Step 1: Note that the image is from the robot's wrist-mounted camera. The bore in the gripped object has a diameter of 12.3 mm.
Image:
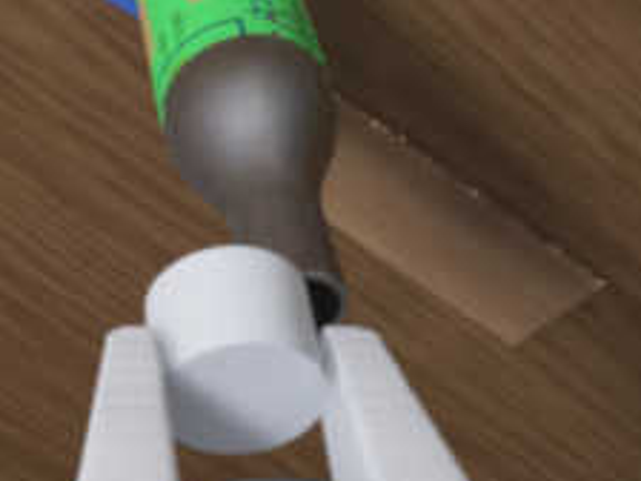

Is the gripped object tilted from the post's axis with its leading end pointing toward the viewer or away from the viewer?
toward
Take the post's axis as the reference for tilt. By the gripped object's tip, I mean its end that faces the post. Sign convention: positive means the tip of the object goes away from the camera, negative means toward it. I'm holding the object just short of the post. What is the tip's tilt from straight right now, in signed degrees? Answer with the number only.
-2.9
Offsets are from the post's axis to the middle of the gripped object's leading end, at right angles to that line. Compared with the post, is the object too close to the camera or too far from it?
Too close
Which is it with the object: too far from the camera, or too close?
Too close to the camera, 12 mm.
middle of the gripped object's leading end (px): (225, 302)
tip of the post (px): (300, 309)
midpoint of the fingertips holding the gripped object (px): (235, 348)
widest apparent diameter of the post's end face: 101 px
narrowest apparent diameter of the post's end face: 71 px
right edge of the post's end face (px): (349, 298)
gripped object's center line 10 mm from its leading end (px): (237, 374)
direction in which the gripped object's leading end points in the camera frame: [0.00, -0.71, 0.71]
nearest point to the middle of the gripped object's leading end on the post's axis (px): (314, 361)
